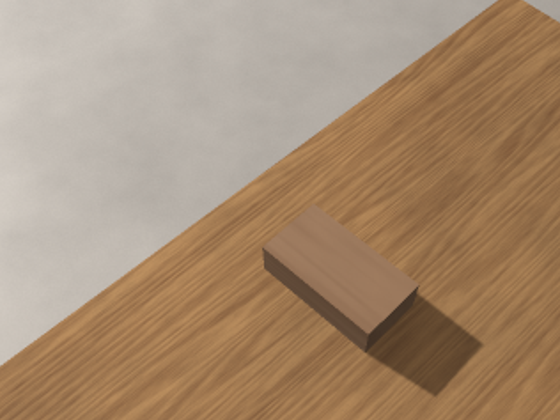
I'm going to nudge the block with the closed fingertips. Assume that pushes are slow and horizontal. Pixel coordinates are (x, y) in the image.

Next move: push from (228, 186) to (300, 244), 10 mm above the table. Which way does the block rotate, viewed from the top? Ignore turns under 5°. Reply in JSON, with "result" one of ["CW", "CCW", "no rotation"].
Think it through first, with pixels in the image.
In the image, it goes mostly right.
The center of mass is at (338, 276).
The push's line passes through the center of mass.
Pushing right, through the center of mass, slides it with almost no turn.
Answer: {"result": "no rotation"}
